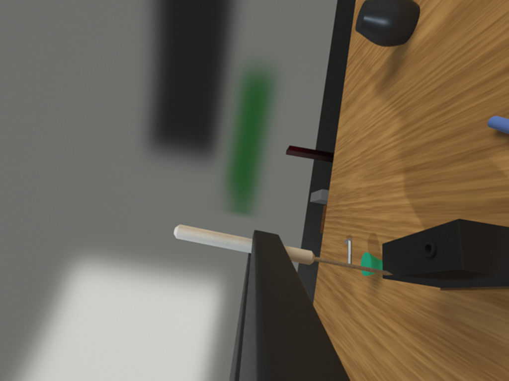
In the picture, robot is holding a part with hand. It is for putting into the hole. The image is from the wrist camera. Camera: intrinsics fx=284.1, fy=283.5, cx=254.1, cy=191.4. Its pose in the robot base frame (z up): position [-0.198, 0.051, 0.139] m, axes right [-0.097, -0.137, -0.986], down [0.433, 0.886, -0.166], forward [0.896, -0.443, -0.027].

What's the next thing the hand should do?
Tilt the part's rear end 2° down in the image and 3° away from the camera, pivoting on its tip. Shift the part 14.1 mm up in the image and 1.6 mm away from the camera. Then slide it straight in.

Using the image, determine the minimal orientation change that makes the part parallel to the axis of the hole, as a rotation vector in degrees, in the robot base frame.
[-1, 3, 0]

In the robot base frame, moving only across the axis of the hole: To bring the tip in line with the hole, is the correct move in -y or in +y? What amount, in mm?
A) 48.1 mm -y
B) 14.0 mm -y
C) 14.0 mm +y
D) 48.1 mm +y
B

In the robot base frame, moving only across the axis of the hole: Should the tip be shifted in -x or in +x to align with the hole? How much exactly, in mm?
-x, 2.7 mm

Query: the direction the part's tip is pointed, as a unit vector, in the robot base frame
[0.06, 0.02, -1.00]

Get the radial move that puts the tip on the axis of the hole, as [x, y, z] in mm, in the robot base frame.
[-2.7, -14.0, 0.0]
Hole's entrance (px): [428, 249]
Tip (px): [392, 274]
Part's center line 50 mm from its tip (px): [286, 253]
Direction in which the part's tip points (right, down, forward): [0.98, 0.21, 0.07]
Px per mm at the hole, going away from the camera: 1.4
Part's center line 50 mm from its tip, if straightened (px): [284, 256]
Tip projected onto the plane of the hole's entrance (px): [428, 280]
